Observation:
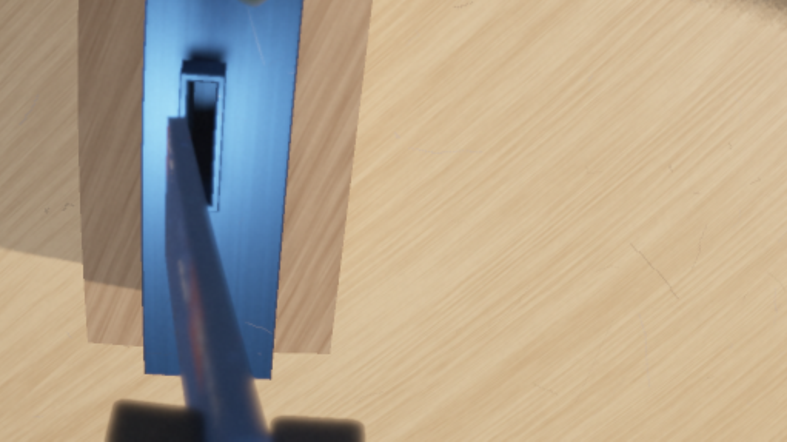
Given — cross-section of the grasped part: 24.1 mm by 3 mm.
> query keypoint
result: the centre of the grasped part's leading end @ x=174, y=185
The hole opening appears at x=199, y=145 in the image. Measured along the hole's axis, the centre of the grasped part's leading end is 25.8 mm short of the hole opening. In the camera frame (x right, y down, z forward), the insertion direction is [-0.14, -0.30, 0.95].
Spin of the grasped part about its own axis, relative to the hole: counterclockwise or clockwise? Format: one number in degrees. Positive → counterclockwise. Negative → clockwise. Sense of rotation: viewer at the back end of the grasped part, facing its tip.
0
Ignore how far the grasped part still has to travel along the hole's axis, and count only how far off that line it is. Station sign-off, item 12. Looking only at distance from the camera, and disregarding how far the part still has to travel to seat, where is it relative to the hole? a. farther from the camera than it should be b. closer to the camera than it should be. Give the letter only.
b
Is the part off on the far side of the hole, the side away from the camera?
No
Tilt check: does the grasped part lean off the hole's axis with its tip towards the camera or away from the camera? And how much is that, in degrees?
Away, 8 deg
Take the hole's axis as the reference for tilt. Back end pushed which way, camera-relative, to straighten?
Away from the camera.
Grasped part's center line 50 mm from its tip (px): x=201, y=343
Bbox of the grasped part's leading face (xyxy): [164, 115, 185, 250]
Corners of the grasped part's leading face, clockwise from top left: x=166, y=115, x=185, y=116, x=181, y=250, x=164, y=250
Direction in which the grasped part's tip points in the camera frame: [-0.27, -0.18, 0.95]
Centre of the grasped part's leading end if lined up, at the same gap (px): x=193, y=211
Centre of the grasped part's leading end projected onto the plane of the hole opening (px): x=183, y=122
